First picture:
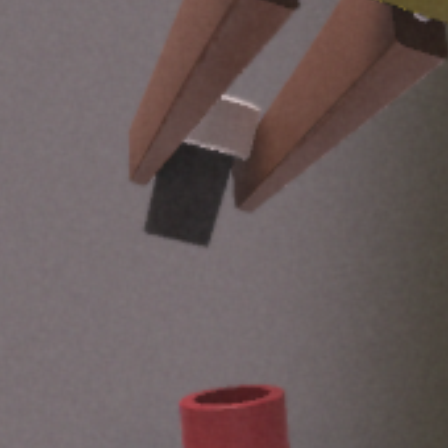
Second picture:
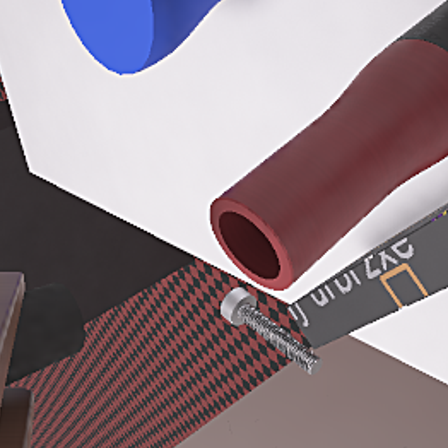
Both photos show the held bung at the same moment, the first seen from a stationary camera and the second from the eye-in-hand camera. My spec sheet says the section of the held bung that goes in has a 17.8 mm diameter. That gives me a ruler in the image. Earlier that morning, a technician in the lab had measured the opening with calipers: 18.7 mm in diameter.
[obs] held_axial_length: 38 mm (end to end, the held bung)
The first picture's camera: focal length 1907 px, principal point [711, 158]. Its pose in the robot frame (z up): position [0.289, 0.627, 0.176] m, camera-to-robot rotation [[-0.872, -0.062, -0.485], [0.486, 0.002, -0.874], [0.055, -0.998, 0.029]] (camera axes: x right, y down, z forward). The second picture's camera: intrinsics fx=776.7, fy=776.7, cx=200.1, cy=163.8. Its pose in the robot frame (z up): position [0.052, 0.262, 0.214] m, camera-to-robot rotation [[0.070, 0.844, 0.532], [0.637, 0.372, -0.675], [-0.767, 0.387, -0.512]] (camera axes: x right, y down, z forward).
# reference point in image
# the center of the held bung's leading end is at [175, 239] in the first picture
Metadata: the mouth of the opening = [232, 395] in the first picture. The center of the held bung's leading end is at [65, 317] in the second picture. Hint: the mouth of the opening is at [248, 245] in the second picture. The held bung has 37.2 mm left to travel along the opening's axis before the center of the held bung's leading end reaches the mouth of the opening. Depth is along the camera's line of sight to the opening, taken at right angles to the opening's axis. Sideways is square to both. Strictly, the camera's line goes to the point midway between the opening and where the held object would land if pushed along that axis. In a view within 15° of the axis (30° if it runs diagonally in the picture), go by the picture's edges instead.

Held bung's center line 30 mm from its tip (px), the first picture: [205, 125]
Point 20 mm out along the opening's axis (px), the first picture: [225, 315]
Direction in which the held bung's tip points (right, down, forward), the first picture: [-0.22, 0.97, -0.13]
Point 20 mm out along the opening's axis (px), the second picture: [184, 301]
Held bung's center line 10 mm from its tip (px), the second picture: [25, 332]
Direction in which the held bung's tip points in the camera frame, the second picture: [0.77, -0.22, 0.60]
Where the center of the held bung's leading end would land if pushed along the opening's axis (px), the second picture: [185, 222]
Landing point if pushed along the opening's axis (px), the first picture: [187, 384]
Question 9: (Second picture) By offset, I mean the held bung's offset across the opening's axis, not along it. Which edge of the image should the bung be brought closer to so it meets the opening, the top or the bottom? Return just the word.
bottom
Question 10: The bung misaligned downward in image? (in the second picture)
No
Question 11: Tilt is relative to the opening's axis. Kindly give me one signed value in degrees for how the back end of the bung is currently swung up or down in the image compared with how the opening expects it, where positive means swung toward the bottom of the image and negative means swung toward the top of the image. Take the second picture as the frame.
-16°
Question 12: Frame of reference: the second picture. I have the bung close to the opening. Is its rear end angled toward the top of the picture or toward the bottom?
Top
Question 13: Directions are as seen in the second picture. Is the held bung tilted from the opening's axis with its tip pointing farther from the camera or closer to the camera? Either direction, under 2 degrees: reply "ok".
Farther
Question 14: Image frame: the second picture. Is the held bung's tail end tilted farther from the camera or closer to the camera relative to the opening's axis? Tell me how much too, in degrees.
Closer, 13 degrees
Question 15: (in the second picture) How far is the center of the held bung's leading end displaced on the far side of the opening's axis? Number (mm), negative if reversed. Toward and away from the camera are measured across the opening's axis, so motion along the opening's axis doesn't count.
19.1
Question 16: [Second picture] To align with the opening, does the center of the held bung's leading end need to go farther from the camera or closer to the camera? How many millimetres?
Closer, 19.1 mm
